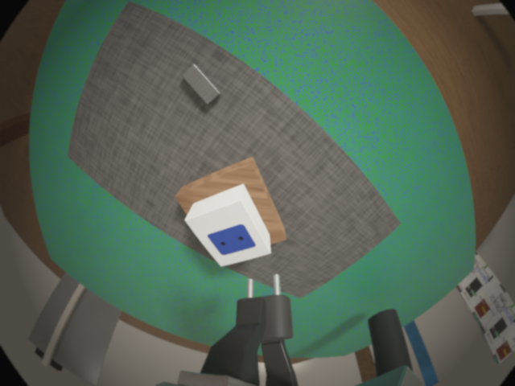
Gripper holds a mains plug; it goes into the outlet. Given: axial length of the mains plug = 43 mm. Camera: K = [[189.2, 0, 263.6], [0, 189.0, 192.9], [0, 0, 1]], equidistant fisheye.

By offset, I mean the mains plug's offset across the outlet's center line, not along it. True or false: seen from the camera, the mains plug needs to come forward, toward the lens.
False
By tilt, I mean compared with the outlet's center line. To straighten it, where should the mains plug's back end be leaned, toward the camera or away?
It should be leaned toward the camera.
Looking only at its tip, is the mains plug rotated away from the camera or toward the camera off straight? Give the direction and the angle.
Toward the camera, 13°
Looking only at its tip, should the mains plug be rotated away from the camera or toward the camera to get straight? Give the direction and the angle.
Away from the camera, 13°
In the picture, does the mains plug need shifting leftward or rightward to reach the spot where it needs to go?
It needs shifting leftward.
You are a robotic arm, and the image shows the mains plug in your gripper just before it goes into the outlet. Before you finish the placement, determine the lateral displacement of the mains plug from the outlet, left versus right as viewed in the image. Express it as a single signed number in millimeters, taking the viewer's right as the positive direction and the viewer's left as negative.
+26.5 mm
